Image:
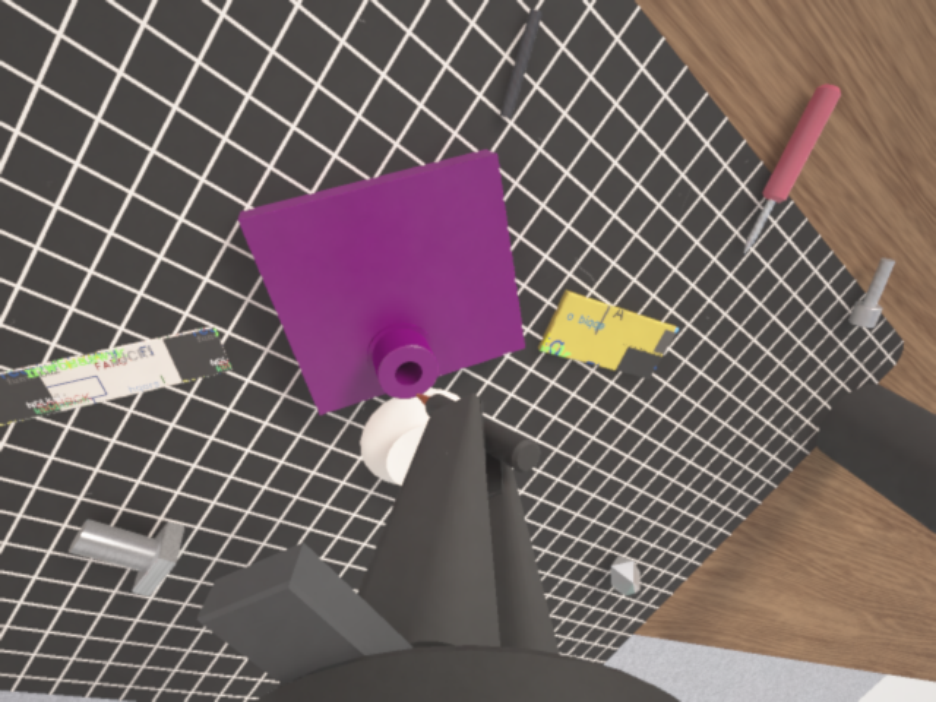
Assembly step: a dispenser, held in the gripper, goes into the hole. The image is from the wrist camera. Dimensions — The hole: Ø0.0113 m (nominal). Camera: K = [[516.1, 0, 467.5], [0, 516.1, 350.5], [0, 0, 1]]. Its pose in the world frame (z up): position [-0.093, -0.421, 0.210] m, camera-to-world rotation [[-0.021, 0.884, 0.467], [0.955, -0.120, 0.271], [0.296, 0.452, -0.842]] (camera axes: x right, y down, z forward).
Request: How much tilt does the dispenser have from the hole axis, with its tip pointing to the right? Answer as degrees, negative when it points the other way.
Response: -17
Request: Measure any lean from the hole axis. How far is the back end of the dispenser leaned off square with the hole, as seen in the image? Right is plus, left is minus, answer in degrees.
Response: 17°
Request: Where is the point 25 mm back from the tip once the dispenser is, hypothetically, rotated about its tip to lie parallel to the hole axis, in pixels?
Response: (433, 435)
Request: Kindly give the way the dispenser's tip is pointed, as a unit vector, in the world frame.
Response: [0.27, -0.22, -0.94]
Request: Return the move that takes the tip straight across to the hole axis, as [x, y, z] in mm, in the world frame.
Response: [2.9, 1.0, 0.0]
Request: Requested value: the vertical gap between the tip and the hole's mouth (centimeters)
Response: 2.1
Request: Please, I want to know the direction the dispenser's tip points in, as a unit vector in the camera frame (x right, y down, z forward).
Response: [-0.49, -0.16, 0.85]
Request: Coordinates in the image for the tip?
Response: (417, 395)
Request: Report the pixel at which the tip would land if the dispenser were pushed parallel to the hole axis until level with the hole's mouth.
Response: (406, 367)
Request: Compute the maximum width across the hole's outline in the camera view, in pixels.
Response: 28
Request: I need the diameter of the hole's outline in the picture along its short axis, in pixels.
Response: 24
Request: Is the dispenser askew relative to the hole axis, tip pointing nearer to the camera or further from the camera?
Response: further
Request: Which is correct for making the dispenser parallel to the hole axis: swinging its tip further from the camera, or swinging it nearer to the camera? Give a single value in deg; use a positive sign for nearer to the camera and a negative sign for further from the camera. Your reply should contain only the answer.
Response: 12
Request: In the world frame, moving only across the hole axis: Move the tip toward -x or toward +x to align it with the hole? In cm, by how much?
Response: 0.3 cm +x
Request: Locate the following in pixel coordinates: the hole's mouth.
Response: (408, 373)
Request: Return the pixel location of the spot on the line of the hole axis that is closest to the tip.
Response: (420, 401)
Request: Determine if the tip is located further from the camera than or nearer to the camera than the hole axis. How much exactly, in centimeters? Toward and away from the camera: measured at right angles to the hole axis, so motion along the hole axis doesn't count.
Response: 0.3 cm nearer
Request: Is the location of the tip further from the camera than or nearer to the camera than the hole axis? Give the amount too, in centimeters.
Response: 0.3 cm nearer
